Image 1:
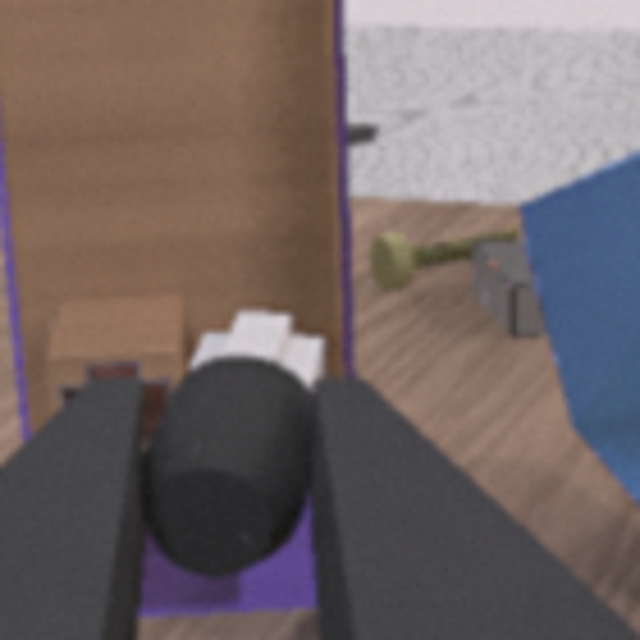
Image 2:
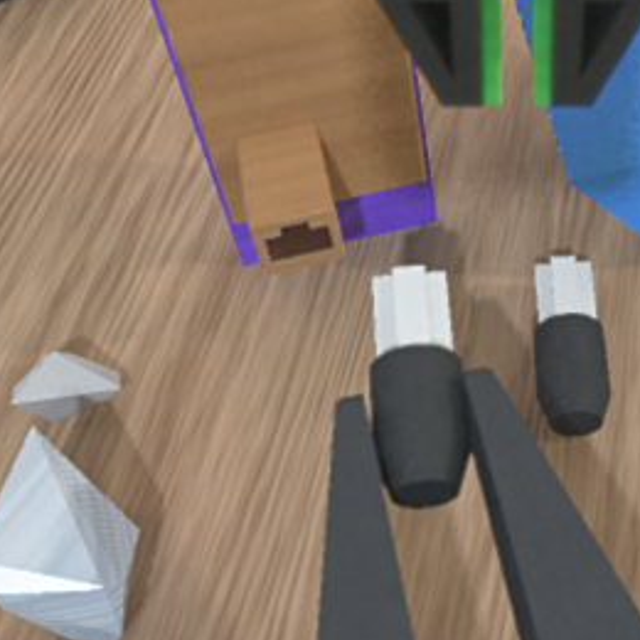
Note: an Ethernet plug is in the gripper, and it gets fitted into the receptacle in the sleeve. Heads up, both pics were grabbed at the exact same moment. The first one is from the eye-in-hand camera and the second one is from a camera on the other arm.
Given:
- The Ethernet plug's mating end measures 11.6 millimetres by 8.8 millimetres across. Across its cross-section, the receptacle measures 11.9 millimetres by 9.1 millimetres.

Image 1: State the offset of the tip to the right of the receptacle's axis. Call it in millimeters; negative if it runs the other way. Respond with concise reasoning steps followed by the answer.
Tip at [264, 365], receptacle at [116, 414]
Gap along the axis ≈ 24.1 mm
Pushed straight in, it lands at [257, 298]
Its miss has a component of 138.2 px to the right
Scale that way ≈ 8.87 px/mm
Offset = 138.2 / 8.87 = 15.6 mm
Answer: 15.6
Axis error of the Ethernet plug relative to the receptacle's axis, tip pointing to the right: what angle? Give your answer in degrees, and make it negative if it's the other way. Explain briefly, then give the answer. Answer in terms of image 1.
Tip at [264, 365]
30 mm back along its center line: [220, 491]
If it were straight, that would be at [276, 476]
The difference has a component of 54.5 px to the left
At about 11.83 px/mm, that's 54.5 / 11.83 = 4.6 mm
Its rear end leans asin(4.6 / 30) = 9° that way, so its tip points to the right
Answer: 9
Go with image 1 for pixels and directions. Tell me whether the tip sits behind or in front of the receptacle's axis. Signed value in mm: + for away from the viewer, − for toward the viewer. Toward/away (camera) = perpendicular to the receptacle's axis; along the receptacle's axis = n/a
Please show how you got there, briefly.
Image 1: tip at [264, 365], receptacle at [116, 414]
Image 2: tip at [409, 284], receptacle at [299, 243]
Let g be the gap along the axis, d the offset away from image 1's camera, and s the offset to the right in image 1
s ≈ 15.6 mm
In image 1 it looks -6.6 mm out along the axis: 0.34 g + 0.94 d - 0.1 s = -6.6
In image 2 it looks 10.1 mm out along the axis: 0.77 g + 0.63 d + 0.02 s = 10.1
Solving: g = 24.3 mm, d = -14.1 mm
Answer: -14.1
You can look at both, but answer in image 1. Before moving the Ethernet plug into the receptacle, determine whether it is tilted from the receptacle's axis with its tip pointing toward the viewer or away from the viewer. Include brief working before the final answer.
If it were straight, the Ethernet plug would be seen about 18° from end-on
It's seen about 22° from end-on
Its rear end leans 22 - 18 = 4° away from the viewer, so its tip points toward the viewer
Answer: toward
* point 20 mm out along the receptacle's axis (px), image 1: [108, 478]
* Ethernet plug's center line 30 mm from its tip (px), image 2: [422, 454]
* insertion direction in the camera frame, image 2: [-0.27, -0.73, 0.62]
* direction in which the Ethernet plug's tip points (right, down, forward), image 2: [-0.12, -0.79, 0.60]
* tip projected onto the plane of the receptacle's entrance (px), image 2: [380, 177]
